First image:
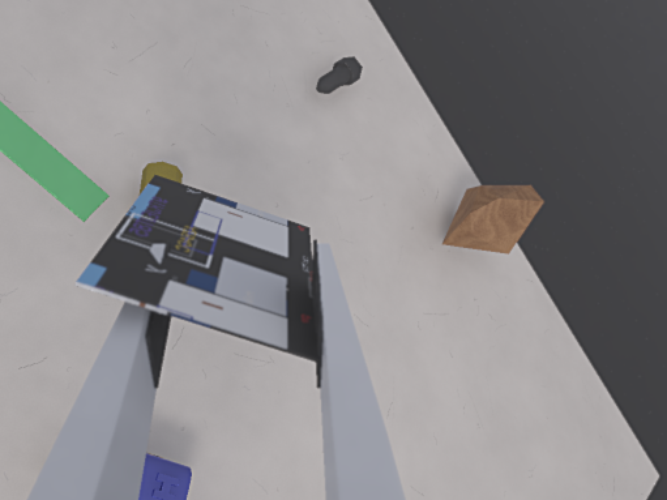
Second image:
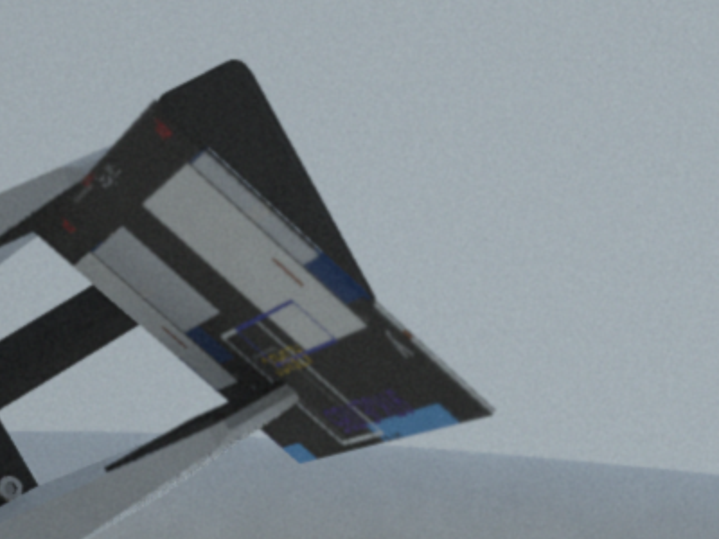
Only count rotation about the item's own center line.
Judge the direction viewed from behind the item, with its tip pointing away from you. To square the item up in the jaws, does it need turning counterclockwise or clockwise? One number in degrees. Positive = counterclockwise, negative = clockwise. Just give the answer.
20
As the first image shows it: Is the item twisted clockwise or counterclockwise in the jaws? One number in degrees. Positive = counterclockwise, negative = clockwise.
-20
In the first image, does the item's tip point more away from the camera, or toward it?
away
